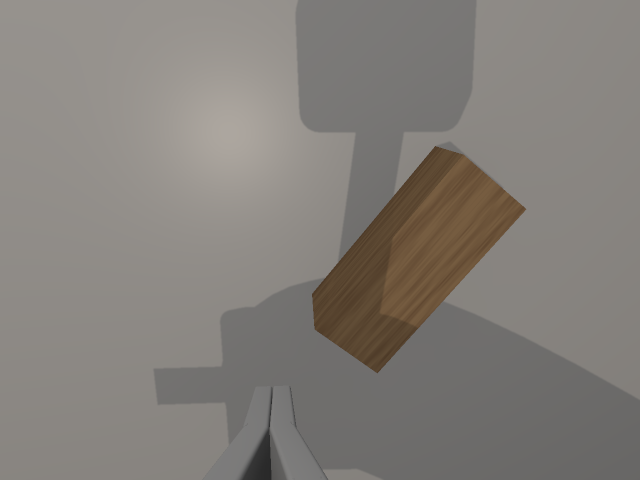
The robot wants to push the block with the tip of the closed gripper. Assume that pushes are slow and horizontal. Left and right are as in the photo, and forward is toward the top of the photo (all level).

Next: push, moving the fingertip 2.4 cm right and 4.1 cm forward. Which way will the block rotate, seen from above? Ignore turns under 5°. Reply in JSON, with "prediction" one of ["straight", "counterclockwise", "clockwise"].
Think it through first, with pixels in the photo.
The push goes from (274, 418) to (348, 300).
In the photo, it goes mostly up.
The center of mass is at (407, 256). Projected to the push's height, it's at (410, 261).
The push's line passes left of the center of mass.
Pushing up, left of the center of mass, turns it clockwise.
Answer: {"prediction": "clockwise"}
